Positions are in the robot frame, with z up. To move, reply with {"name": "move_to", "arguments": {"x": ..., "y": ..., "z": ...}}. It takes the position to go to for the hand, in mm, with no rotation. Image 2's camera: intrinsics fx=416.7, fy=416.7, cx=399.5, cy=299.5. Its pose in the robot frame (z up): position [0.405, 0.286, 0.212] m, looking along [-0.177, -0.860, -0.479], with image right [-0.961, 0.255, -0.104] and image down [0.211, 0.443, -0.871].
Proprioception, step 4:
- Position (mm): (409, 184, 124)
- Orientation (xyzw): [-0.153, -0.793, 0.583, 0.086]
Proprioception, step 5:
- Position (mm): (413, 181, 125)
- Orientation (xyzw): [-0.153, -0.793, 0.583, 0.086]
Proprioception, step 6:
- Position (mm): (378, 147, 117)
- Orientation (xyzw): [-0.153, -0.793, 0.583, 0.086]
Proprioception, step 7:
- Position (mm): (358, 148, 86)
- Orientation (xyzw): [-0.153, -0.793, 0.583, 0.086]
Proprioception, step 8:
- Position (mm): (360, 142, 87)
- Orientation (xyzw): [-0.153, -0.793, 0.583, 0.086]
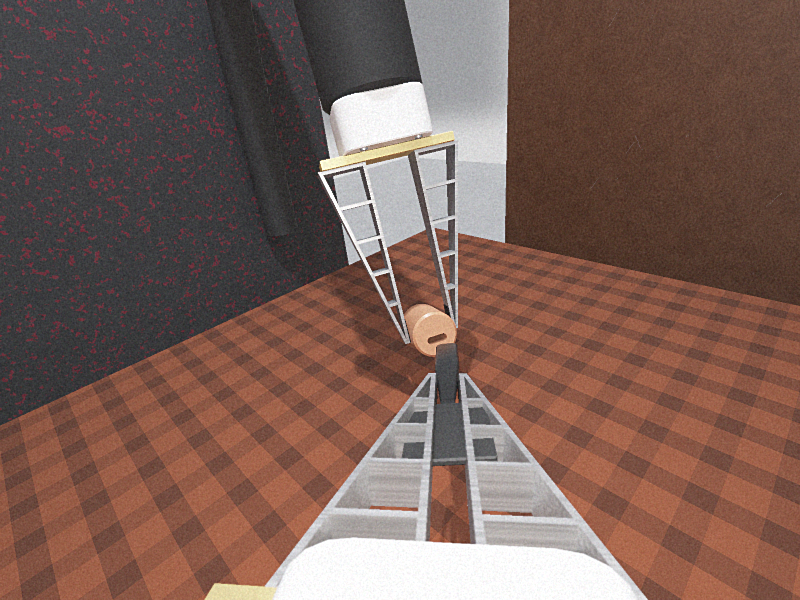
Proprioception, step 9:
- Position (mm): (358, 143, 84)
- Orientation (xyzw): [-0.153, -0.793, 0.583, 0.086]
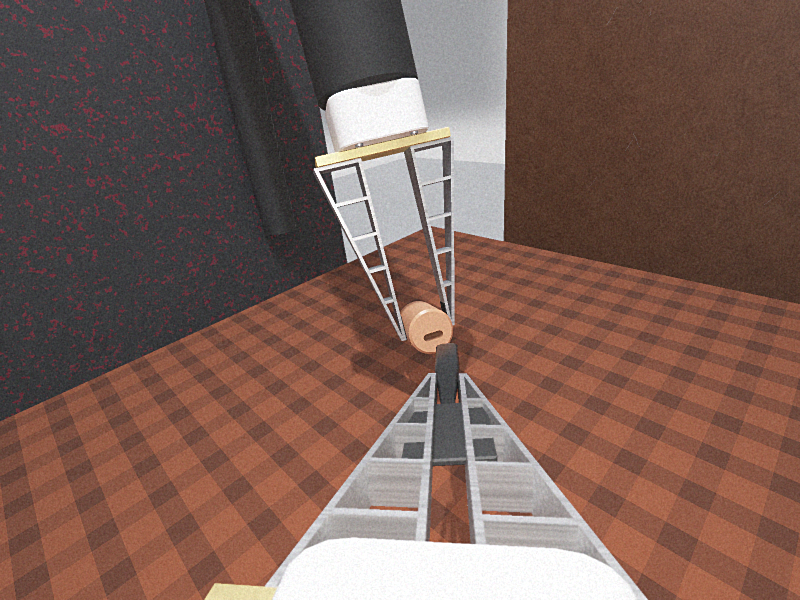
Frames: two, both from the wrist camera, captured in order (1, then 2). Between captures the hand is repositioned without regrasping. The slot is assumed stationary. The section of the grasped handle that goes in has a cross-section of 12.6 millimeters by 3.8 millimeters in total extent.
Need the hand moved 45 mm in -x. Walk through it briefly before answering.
Now at (358, 143, 84)
Move by (-45, 0, 0)
x: 358 - 45 = 313
y: 143 + 0 = 143
z: 84 + 0 = 84
Final answer: {"name": "move_to", "arguments": {"x": 313, "y": 143, "z": 84}}

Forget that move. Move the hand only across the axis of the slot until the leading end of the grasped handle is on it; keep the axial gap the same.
{"name": "move_to", "arguments": {"x": 357, "y": 144, "z": 82}}

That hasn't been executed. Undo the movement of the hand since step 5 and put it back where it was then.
{"name": "move_to", "arguments": {"x": 413, "y": 181, "z": 125}}

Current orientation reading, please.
[-0.153, -0.793, 0.583, 0.086]
